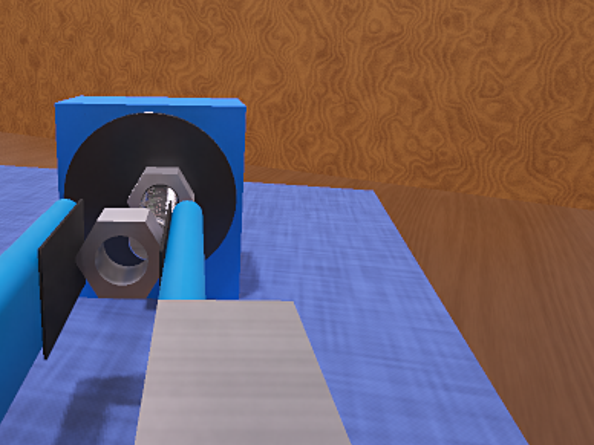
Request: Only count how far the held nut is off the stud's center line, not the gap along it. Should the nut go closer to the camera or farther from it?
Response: Closer
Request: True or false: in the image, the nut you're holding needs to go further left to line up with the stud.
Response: False
